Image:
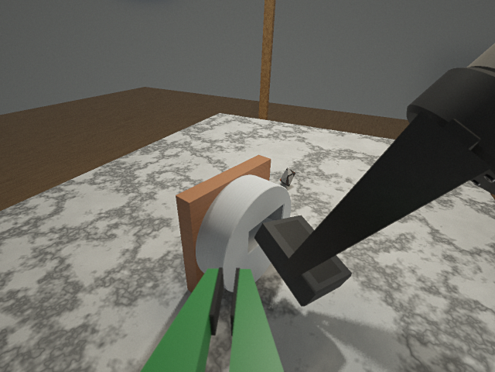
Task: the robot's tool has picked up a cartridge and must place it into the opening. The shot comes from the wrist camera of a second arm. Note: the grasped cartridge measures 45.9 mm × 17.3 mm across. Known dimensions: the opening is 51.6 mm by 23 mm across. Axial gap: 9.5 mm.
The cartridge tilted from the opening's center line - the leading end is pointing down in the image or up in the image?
Up
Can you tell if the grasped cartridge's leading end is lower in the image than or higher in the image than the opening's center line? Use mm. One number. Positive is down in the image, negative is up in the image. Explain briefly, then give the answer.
Leading end at [277, 224], opening at [267, 227]
Gap along the axis ≈ 9.5 mm
Pushed straight in, it lands at [268, 220]
Its miss has a component of 7.2 px up in the image
Scale that way ≈ 1.16 px/mm
Offset = 7.2 / 1.16 = 6.2 mm
Answer: -6.2
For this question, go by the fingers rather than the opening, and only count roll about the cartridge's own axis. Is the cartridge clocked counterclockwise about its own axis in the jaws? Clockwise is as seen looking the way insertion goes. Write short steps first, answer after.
Across its leading end, its midline runs from [274, 230] to [281, 218]
Square in the fingers, that would run from [272, 230] to [283, 218]
So it's rolled about 18° counterclockwise
Answer: Yes
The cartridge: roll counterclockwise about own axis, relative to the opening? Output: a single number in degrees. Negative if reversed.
-11
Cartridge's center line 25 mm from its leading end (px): [296, 248]
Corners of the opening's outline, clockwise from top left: [249, 232], [284, 204], [281, 224], [248, 253]
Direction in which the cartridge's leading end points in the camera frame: [-0.51, -0.66, 0.55]
